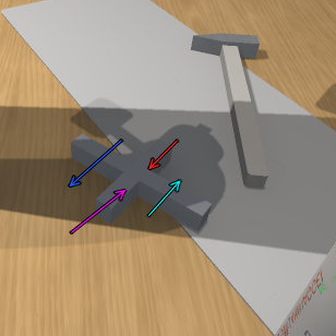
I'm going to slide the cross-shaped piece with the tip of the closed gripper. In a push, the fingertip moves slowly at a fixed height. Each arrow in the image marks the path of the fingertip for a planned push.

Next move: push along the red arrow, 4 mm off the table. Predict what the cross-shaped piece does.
It slides along with almost no turn.
